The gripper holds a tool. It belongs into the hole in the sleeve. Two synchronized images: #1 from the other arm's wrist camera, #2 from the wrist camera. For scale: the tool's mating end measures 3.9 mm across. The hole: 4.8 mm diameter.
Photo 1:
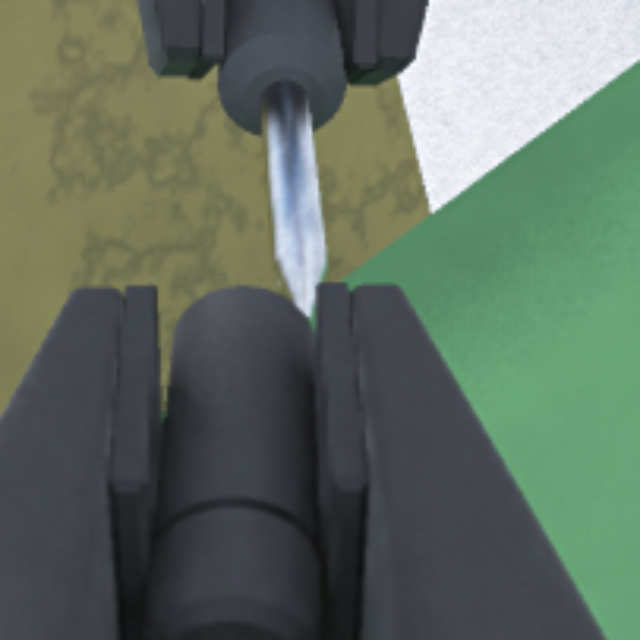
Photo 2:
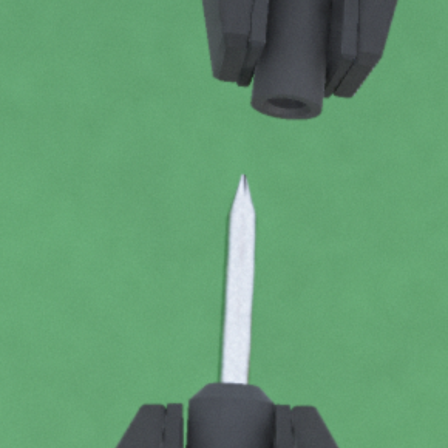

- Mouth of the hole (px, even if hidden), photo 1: [244, 345]
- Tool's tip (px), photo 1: [305, 319]
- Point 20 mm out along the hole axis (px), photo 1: [250, 186]
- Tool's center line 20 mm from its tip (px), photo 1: [288, 149]
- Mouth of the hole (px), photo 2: [286, 107]
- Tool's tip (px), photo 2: [243, 175]
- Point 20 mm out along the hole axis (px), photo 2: [268, 262]
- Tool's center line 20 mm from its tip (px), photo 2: [236, 330]
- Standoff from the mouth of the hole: 9 mm
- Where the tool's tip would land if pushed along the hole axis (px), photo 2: [251, 112]
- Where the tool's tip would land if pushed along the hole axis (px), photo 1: [306, 396]

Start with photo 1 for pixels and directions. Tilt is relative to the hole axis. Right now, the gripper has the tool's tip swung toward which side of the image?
Right

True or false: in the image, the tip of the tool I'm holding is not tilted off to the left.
True

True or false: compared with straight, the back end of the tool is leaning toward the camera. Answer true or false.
true

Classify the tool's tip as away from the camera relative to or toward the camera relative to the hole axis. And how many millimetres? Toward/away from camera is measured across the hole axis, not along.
Away, 4 mm

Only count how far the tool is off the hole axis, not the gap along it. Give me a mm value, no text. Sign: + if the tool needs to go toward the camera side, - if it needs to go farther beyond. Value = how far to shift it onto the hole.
4

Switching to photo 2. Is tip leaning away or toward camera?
away

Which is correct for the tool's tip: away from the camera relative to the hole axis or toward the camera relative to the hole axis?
Away

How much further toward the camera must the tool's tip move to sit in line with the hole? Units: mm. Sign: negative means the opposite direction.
3
